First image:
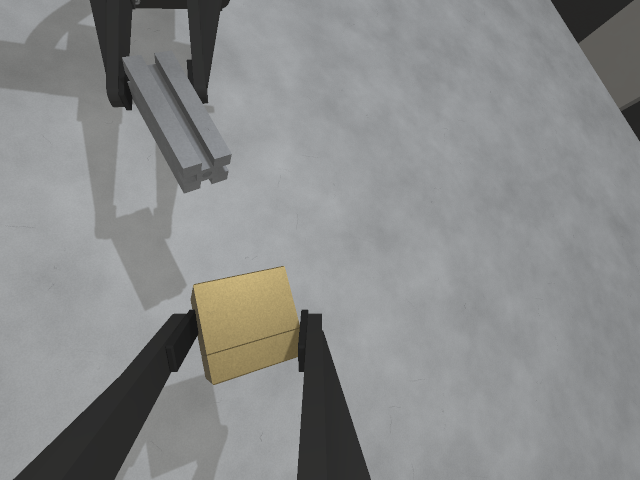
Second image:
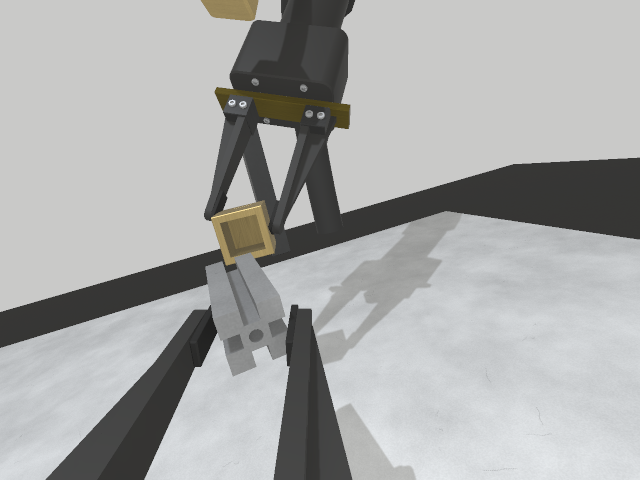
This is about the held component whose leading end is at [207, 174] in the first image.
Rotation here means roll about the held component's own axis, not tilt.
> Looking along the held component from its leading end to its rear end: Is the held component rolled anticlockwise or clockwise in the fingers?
Clockwise

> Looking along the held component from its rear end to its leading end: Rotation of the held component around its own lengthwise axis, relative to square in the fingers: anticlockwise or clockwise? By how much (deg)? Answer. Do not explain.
12 degrees anticlockwise

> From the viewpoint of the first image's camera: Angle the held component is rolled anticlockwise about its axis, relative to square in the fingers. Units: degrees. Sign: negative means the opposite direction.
-12

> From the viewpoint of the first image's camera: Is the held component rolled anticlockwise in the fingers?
No
